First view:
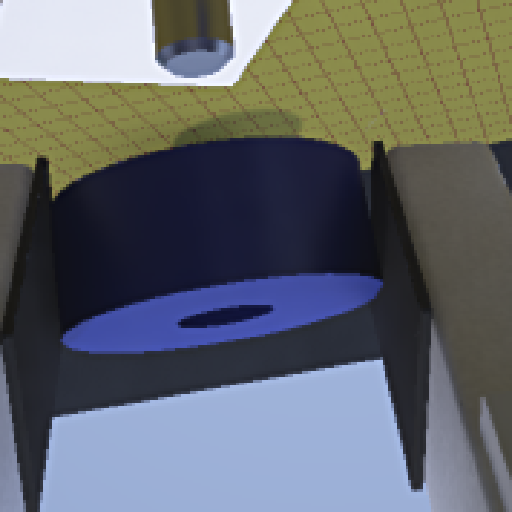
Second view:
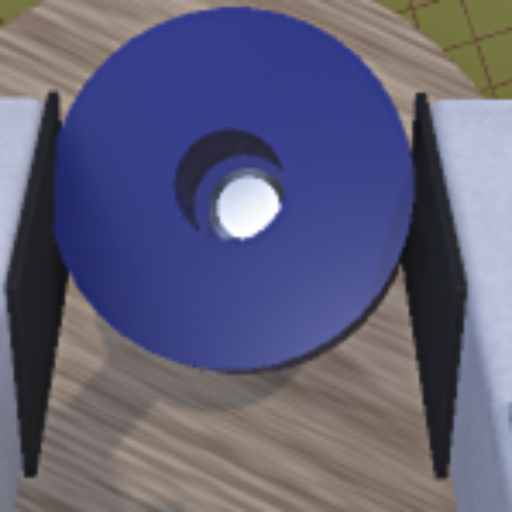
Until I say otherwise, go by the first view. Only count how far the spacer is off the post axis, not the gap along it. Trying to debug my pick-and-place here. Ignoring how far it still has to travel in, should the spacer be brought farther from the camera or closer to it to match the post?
Farther

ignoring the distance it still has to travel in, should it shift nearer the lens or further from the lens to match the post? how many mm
further from the lens, 0.9 mm

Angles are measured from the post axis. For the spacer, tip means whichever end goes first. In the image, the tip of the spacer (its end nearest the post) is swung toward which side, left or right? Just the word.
left

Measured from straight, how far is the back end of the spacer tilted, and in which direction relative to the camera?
4°, away from the camera
